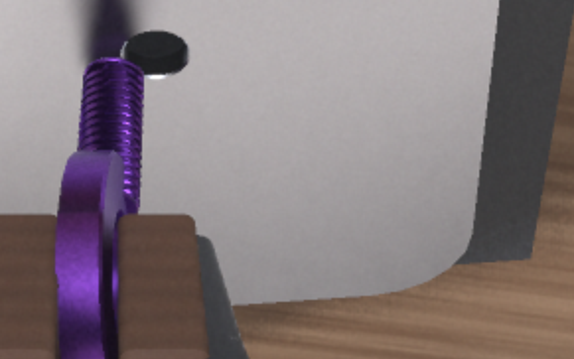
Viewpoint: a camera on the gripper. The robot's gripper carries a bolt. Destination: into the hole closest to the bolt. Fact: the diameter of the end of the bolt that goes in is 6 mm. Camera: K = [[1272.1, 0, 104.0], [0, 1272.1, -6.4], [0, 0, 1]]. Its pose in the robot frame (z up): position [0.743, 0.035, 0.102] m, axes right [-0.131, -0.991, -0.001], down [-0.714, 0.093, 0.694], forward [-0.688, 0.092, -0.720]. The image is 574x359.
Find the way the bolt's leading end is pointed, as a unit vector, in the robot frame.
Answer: [0.07, -0.06, -1.00]
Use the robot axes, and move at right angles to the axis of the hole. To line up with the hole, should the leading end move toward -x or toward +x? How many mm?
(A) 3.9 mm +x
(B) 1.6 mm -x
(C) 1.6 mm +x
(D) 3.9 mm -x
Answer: C
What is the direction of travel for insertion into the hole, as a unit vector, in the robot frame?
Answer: [0.00, 0.00, -1.00]
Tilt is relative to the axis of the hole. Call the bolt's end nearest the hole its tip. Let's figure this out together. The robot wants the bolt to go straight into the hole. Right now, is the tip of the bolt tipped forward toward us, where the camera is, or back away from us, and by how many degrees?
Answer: Forward toward us, 4 degrees.
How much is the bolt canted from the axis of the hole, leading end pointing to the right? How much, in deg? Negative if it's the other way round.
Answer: 3
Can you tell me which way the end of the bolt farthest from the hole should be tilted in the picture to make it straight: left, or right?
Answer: Right
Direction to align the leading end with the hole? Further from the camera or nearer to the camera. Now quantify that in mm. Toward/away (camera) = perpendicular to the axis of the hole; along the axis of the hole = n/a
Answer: nearer, 2.0 mm
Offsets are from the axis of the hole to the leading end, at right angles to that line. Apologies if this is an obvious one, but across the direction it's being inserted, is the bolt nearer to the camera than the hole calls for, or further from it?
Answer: further
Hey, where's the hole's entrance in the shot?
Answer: (155, 55)
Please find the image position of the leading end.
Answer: (113, 75)
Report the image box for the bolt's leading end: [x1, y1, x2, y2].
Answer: [83, 56, 144, 93]
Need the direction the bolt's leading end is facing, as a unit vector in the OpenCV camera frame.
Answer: [0.05, -0.74, 0.67]
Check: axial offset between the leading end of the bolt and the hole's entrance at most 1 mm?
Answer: yes
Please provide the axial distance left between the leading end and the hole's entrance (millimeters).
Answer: 0.6 mm
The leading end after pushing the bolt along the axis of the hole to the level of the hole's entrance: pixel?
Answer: (113, 70)
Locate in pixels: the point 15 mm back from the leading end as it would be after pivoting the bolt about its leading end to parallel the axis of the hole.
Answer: (114, 202)
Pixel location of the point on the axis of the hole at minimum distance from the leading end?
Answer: (155, 59)
